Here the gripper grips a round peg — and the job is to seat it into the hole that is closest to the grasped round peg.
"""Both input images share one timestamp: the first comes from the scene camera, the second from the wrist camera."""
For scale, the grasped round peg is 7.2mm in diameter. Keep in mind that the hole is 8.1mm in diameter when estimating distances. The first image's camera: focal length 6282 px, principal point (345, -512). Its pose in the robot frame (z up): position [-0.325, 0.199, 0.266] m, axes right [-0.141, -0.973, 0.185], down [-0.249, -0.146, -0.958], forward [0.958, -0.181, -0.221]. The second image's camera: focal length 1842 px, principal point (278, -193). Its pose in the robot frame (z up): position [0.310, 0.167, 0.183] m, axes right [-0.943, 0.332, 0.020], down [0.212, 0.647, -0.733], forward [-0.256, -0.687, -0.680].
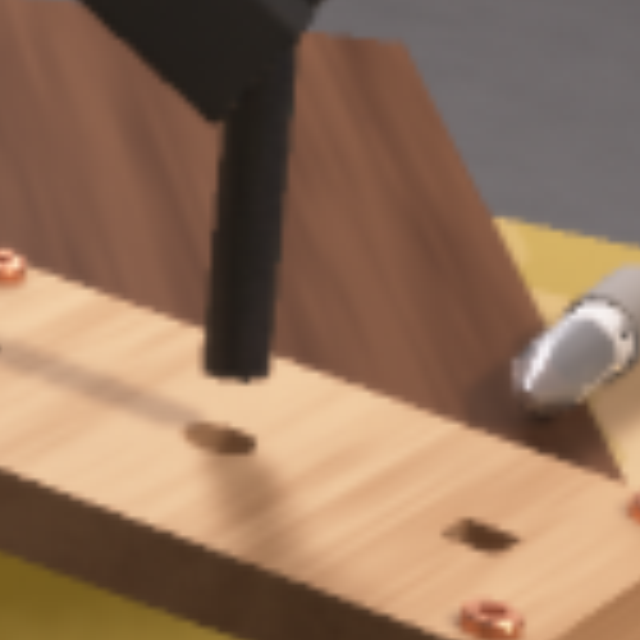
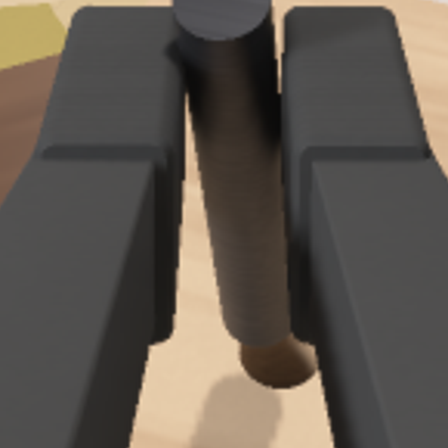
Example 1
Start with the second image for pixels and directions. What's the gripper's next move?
Swing the round peg's top 4 degrees right and 7 degrees away from the camera, pivoting on its tip. Move the round peg 2.1 mm right. Then slide it straight in.
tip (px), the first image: (235, 372)
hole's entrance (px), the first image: (219, 439)
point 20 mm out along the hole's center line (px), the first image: (254, 259)
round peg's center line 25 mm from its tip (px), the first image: (255, 137)
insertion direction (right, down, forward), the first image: [-0.18, 0.96, 0.22]
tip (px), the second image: (260, 310)
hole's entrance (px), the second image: (280, 350)
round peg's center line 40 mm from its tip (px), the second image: (231, 75)
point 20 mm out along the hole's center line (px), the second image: (285, 228)
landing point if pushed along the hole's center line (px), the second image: (259, 349)
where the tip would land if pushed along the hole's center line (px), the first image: (223, 432)
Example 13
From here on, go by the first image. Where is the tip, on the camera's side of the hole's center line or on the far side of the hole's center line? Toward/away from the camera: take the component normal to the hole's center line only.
far side
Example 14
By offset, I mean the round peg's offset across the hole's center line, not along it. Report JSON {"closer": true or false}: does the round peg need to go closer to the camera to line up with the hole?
{"closer": true}
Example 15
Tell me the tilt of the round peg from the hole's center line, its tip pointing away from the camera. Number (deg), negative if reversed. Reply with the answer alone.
-5
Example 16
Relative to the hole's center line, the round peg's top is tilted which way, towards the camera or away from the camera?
away
